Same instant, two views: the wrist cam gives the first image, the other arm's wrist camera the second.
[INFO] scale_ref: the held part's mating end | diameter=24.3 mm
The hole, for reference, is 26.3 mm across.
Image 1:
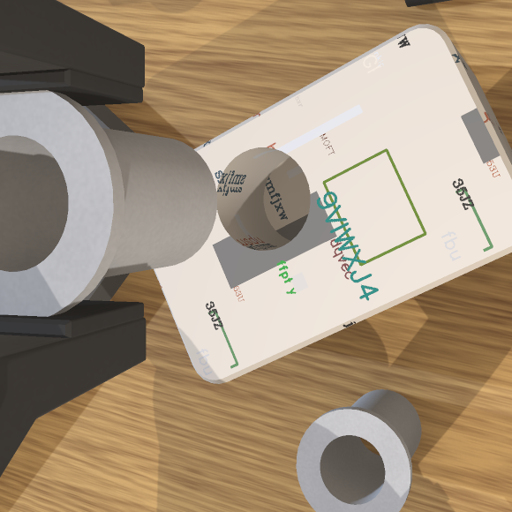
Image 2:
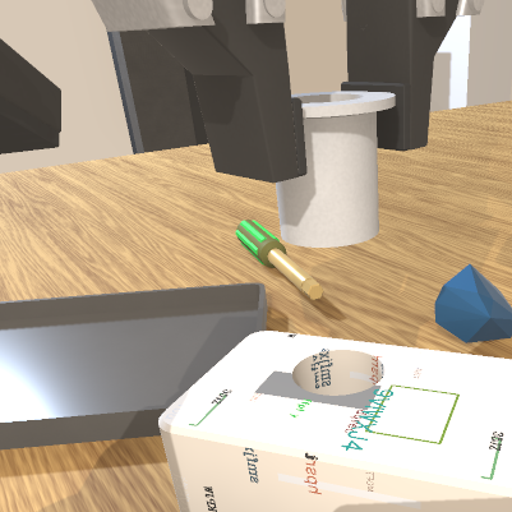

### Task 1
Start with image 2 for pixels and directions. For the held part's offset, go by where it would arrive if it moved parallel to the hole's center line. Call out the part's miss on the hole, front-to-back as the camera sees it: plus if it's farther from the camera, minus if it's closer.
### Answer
-1 mm

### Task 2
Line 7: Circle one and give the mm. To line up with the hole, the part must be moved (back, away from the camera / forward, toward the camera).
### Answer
Back, away from the camera, 1 mm
